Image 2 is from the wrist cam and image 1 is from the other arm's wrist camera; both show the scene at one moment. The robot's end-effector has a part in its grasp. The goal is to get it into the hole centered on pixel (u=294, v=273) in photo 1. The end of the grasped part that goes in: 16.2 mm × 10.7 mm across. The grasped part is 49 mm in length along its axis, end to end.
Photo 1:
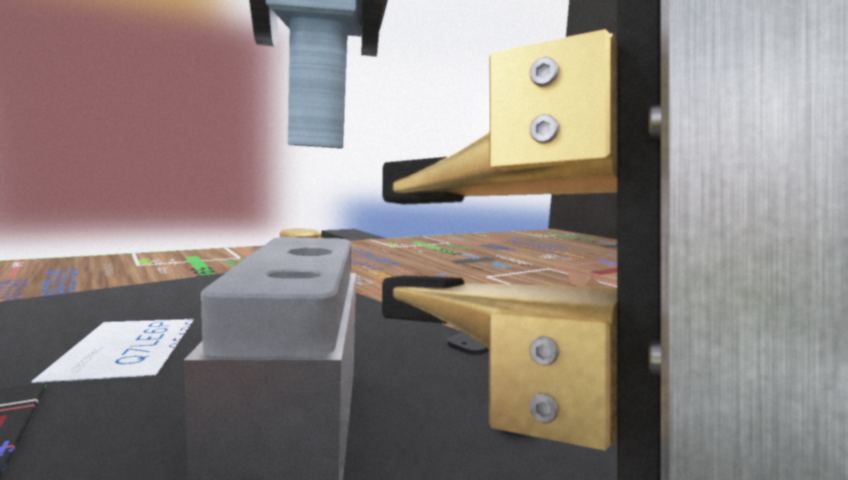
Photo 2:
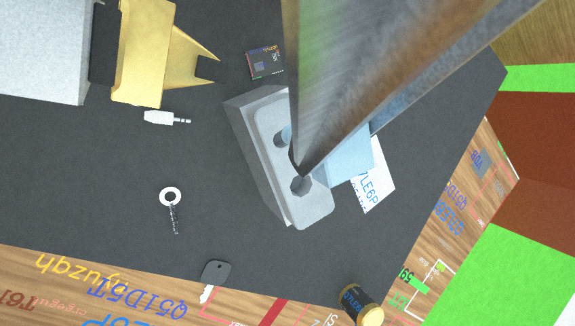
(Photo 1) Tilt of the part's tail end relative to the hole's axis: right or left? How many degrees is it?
Right, 1°
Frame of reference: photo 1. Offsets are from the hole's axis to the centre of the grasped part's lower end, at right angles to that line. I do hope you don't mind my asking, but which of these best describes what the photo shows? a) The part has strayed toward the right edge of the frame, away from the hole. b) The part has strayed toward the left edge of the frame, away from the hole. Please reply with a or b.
a
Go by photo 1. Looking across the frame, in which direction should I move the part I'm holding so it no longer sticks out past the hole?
To the left.
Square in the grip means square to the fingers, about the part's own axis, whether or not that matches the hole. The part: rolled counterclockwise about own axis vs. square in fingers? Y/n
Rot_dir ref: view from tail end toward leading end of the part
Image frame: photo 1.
No
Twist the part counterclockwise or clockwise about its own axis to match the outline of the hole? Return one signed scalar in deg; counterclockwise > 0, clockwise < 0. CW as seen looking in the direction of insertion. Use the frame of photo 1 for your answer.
+4
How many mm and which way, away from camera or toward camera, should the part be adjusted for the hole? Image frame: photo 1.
16.7 mm away from the camera.
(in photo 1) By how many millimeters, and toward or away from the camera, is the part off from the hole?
16.7 mm toward the camera.
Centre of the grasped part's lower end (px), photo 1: (315, 147)
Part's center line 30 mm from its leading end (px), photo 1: (318, 38)
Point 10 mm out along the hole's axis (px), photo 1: (294, 244)
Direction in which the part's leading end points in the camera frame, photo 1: [-0.06, 0.98, 0.16]
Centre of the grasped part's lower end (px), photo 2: (294, 132)
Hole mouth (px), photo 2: (284, 138)
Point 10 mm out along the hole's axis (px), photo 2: (291, 140)
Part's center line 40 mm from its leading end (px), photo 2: (336, 147)
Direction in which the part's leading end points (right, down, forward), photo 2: [-0.41, -0.25, 0.88]
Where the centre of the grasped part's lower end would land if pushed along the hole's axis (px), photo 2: (266, 122)
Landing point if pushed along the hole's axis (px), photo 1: (314, 286)
